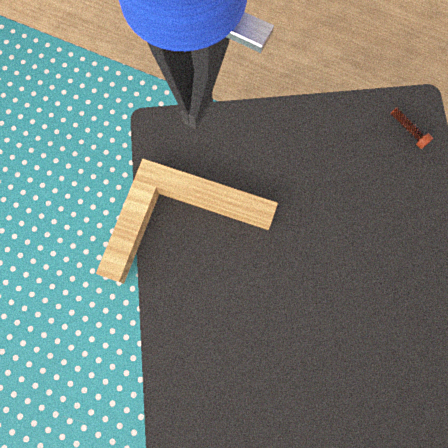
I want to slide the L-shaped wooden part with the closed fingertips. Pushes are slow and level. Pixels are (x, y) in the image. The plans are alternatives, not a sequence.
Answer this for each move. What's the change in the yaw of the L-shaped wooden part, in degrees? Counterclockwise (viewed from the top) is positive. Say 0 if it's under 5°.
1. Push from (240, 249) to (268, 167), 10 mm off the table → 34
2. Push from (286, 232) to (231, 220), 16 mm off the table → 0
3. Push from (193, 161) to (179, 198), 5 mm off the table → 0
